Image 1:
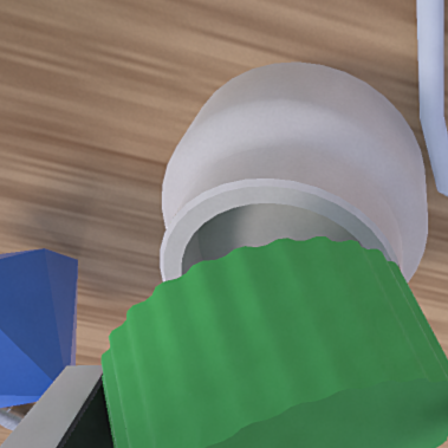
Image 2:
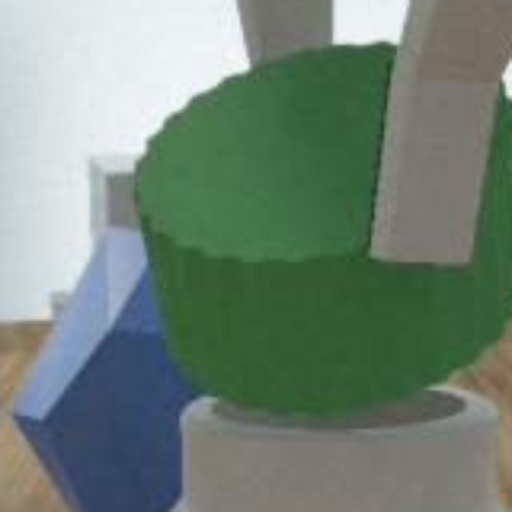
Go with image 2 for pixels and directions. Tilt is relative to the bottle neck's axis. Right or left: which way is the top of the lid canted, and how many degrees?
Left, 8 degrees
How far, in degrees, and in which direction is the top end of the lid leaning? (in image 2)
8° to the left
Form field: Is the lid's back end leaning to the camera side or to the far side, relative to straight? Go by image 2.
The back end leans 28° to the camera side.
